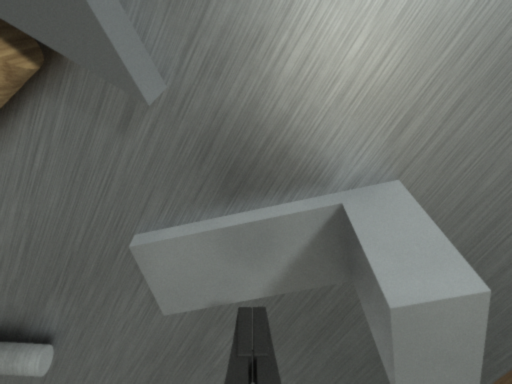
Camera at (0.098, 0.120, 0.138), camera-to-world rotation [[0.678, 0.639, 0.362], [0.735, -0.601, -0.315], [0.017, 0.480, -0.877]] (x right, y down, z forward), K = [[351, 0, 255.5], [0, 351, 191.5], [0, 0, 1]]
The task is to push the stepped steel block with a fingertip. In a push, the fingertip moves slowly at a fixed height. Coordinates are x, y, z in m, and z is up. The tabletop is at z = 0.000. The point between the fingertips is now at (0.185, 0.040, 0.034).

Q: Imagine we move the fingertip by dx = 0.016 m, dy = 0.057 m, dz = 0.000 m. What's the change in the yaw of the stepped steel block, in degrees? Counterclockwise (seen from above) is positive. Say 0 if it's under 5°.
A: 0

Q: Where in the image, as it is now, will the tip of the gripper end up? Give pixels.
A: (388, 270)

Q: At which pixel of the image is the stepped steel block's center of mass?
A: (340, 269)

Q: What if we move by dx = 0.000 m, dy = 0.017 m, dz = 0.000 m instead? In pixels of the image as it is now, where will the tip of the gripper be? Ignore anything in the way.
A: (282, 300)

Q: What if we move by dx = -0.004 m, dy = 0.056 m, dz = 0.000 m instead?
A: (354, 241)

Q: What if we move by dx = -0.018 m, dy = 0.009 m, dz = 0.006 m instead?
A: (237, 296)

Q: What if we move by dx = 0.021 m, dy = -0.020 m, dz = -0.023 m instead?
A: (251, 324)
